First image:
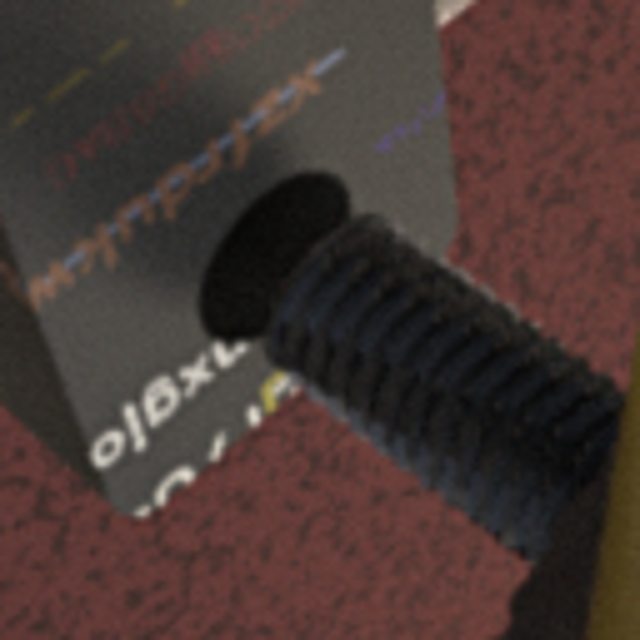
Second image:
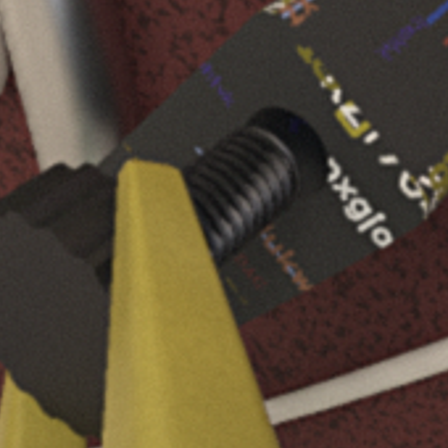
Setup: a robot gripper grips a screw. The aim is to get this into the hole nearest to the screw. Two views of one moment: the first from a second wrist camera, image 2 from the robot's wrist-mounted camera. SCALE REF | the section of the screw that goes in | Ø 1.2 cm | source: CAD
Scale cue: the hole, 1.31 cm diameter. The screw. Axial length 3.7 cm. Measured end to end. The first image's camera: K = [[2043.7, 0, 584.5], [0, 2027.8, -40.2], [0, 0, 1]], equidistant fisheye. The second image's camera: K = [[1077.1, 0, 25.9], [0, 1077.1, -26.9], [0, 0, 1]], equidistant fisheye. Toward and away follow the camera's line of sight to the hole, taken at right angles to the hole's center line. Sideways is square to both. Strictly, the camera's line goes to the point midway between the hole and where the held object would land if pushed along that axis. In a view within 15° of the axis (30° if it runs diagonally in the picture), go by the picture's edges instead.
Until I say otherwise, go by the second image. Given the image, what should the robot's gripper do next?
It's lined up and straight, so guide it straight in.
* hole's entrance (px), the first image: (276, 259)
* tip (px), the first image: (327, 290)
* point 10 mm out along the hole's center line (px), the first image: (389, 346)
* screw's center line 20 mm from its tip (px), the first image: (572, 472)
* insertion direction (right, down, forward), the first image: [-0.75, -0.45, 0.48]
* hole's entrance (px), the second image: (285, 153)
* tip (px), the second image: (264, 167)
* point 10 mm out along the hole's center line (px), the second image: (237, 192)
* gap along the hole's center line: 4 mm
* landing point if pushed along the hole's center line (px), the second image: (283, 151)
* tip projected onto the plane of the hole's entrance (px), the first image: (281, 255)
